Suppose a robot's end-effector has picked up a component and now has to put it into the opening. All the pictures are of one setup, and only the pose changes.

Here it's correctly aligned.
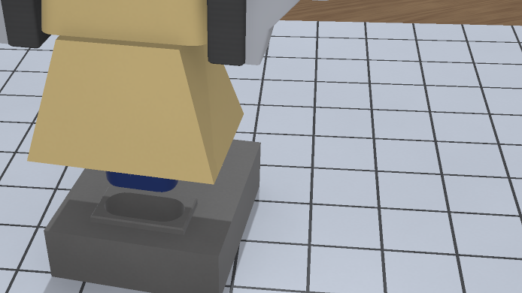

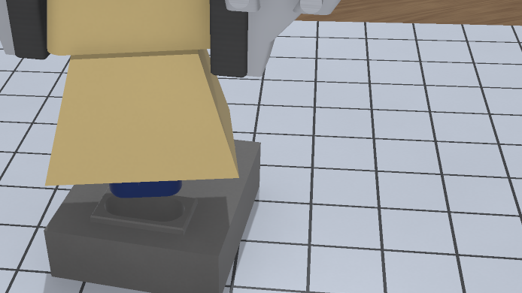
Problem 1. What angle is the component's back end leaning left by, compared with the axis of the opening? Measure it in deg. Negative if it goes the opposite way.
0

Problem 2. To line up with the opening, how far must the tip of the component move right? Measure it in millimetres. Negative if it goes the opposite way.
-1

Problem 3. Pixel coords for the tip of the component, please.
(145, 188)

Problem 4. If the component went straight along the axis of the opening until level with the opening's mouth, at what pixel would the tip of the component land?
(146, 202)

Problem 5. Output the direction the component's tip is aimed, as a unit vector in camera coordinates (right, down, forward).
[0.05, 0.80, 0.60]

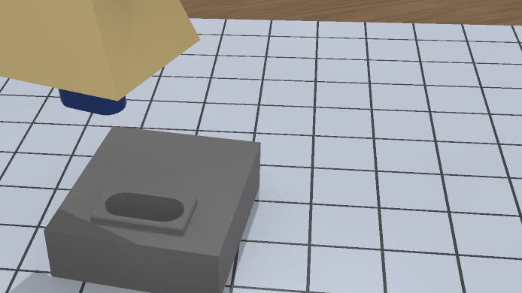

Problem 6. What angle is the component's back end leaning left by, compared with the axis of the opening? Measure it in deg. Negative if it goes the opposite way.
+5

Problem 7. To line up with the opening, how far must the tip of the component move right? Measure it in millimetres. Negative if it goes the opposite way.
+11

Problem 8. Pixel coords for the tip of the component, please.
(93, 104)

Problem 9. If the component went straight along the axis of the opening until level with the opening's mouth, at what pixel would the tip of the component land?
(103, 194)

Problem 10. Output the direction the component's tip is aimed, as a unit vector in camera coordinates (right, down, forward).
[0.13, 0.81, 0.58]

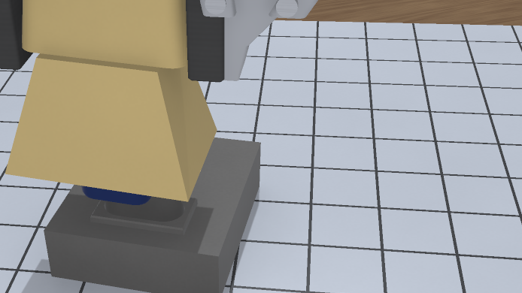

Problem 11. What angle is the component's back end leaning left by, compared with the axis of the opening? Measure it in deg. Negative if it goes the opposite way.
-2

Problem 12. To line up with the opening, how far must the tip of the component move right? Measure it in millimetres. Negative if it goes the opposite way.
+7

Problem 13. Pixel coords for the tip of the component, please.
(117, 193)

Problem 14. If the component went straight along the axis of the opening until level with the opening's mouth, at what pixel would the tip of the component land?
(118, 202)

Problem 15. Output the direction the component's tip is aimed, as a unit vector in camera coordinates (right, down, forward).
[0.01, 0.79, 0.61]
